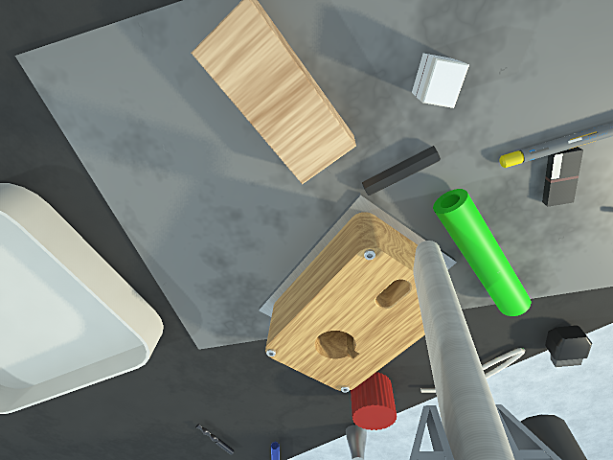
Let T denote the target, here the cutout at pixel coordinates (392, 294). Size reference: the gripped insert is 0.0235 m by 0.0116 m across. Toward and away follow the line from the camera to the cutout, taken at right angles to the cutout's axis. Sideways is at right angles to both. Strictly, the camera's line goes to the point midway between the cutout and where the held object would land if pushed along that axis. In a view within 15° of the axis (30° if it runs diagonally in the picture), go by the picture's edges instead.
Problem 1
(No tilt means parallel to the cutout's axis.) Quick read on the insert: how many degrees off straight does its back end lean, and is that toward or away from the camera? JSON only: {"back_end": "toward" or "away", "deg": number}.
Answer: {"back_end": "toward", "deg": 7}

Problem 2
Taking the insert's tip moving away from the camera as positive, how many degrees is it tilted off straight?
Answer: 7°

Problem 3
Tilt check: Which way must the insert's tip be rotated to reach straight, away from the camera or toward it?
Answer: The tip must be rotated 7° toward the camera.

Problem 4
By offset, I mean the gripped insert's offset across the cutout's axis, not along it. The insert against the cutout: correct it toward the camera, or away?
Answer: away

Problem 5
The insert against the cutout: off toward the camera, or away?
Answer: toward the camera

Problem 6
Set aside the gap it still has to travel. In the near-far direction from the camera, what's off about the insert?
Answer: It's too near the camera.

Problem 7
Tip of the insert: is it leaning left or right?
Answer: Right.

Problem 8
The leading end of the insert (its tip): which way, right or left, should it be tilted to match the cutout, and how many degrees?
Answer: Left, 4°

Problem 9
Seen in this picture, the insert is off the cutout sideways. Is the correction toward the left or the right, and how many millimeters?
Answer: Toward the left, 22 mm

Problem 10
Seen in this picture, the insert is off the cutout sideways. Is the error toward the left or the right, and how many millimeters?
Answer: Toward the right, 22 mm

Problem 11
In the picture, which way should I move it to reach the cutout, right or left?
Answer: left

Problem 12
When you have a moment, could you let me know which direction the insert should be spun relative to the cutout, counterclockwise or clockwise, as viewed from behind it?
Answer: Clockwise

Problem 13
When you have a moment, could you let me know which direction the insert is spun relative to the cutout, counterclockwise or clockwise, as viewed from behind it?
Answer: Counterclockwise

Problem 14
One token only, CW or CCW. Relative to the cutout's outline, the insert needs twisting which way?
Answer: CW
